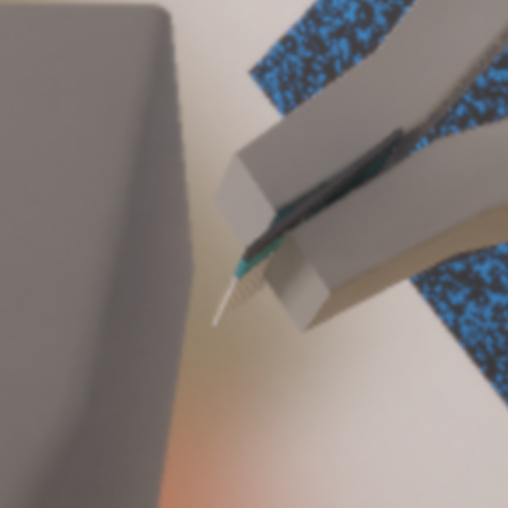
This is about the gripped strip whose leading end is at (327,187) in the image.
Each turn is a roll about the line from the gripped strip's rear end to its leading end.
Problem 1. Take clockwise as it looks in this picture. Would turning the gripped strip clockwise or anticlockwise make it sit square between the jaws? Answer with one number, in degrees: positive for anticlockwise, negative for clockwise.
-6.0
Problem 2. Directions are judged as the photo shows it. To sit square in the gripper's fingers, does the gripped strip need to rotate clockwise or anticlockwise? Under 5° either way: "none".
clockwise
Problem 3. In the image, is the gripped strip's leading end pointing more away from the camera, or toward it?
toward
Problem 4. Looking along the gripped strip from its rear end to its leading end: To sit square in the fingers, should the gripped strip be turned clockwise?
no
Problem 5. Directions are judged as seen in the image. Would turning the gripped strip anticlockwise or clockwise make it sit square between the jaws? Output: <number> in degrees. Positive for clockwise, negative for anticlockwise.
6.0
